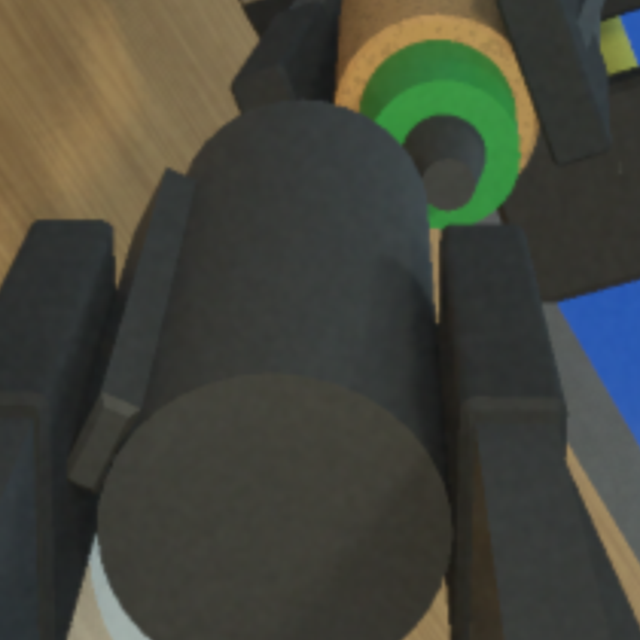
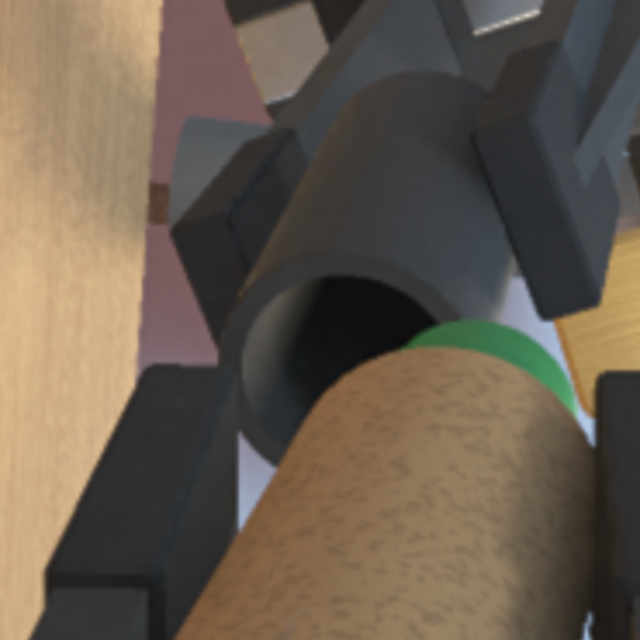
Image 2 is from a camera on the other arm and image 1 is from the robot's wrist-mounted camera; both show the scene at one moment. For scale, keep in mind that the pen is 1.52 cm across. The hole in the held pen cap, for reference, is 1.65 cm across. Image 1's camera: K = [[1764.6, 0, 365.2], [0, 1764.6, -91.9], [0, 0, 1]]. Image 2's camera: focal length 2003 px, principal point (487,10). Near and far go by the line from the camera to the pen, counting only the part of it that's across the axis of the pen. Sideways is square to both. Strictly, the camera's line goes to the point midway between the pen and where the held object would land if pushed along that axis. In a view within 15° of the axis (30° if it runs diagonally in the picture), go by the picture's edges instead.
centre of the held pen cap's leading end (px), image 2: (349,376)
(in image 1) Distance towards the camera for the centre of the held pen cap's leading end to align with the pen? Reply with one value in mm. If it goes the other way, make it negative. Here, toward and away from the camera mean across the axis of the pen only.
0.9
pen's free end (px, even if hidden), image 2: (495,370)
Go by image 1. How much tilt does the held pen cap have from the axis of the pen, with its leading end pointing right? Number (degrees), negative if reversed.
0
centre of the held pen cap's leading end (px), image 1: (303,216)
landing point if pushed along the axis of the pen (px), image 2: (336,399)
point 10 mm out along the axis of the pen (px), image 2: (513,322)
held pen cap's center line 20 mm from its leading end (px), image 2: (389,270)
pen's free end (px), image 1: (448,185)
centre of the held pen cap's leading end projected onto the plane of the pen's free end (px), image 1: (304,198)
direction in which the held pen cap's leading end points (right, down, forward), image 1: [0.00, -0.25, 0.97]
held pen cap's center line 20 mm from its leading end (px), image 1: (292,334)
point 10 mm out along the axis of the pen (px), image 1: (454,224)
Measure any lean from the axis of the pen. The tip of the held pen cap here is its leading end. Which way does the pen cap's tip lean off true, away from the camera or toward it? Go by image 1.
Toward
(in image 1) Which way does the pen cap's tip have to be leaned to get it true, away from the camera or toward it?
Away
